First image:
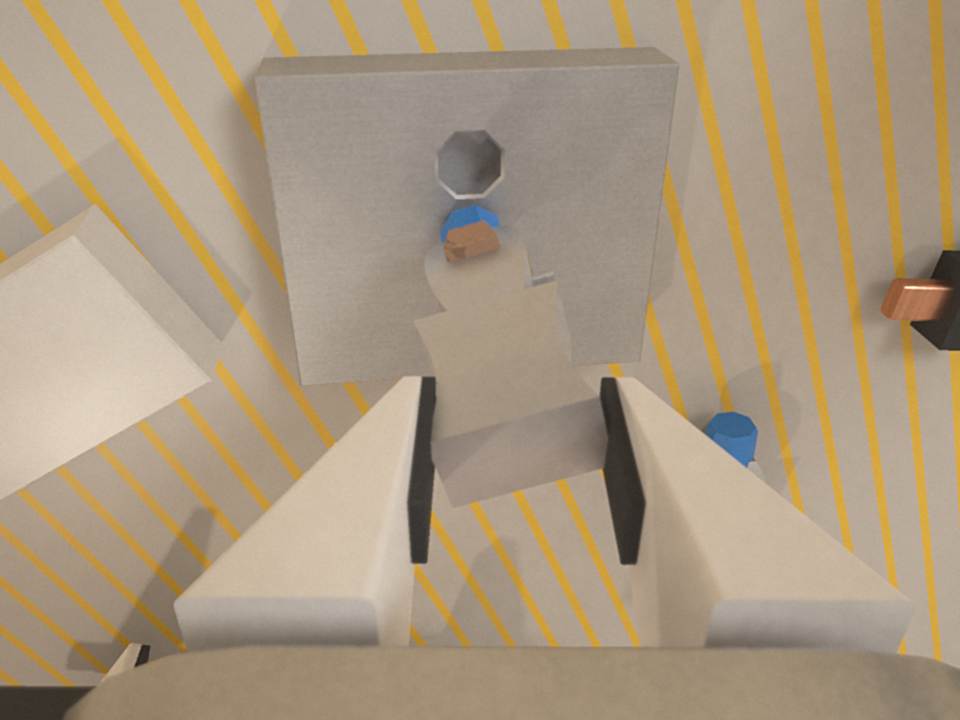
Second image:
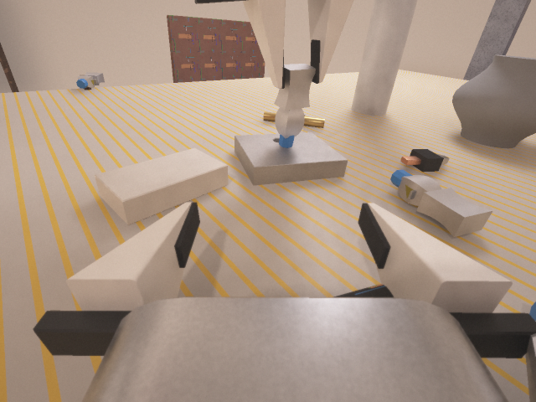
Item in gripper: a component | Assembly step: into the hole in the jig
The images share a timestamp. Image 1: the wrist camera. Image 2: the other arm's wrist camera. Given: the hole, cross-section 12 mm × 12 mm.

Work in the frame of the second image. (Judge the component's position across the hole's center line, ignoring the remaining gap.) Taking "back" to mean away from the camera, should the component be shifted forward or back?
back

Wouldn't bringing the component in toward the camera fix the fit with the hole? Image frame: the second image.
No

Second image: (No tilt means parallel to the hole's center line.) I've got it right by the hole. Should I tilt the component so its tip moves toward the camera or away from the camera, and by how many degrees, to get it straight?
Tip toward the camera, 6.2°

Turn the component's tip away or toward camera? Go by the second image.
toward

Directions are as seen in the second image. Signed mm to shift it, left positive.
4.9 mm

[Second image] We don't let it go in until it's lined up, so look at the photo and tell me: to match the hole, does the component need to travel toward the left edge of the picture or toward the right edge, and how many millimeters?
Toward the left edge, 4.9 mm

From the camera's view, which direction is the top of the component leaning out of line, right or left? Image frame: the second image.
Right
